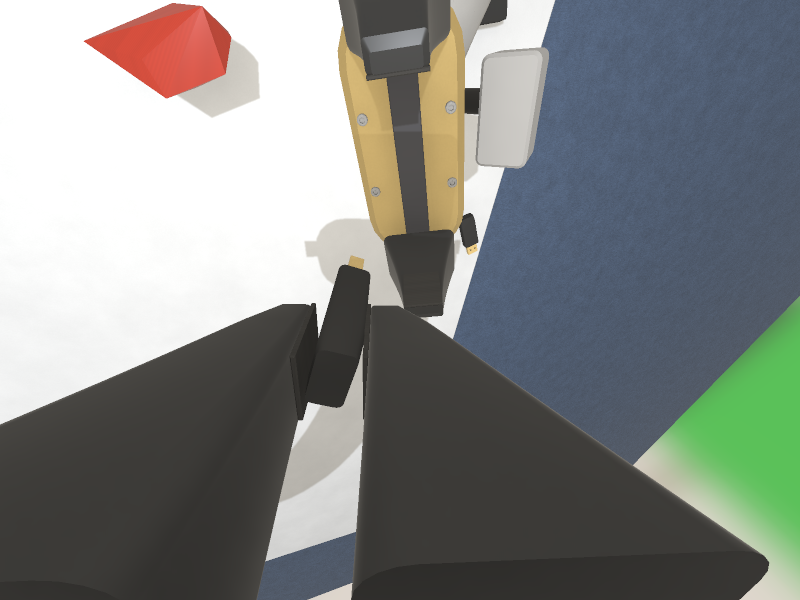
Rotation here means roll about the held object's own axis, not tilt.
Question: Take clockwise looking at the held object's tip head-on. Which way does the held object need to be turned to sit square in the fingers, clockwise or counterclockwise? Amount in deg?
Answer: Clockwise, 16 deg

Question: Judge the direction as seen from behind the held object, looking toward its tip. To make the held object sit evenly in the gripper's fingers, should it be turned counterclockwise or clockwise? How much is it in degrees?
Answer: Counterclockwise, 16 deg
